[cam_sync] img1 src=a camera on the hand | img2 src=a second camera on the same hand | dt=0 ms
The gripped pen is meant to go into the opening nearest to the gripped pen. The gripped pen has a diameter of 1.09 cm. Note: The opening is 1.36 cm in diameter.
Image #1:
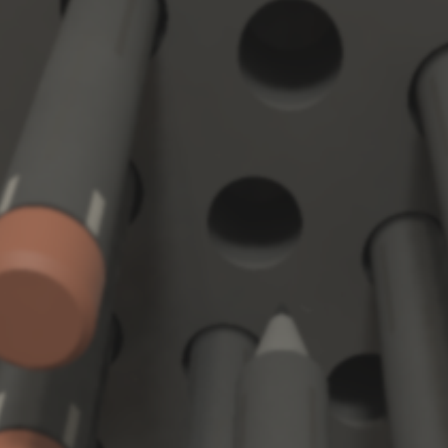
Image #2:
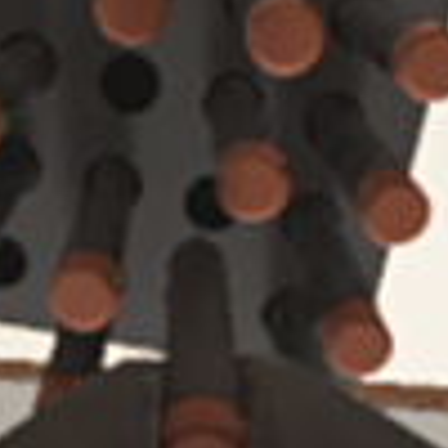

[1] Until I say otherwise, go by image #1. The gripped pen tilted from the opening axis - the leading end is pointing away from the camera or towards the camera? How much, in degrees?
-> 0.0°

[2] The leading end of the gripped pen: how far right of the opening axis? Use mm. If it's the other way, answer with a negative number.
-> 3.8

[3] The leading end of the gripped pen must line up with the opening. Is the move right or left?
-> Left
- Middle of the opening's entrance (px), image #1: x=254, y=223
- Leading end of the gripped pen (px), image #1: x=281, y=307
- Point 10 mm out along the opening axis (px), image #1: x=253, y=257
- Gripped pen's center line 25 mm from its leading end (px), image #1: x=281, y=417
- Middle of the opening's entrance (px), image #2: x=212, y=203
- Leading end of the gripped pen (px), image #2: x=196, y=236
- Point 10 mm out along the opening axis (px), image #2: x=213, y=215
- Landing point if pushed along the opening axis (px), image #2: x=196, y=205
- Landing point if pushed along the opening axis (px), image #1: x=281, y=221

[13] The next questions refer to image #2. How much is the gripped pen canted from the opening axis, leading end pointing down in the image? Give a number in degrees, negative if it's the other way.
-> 0.0
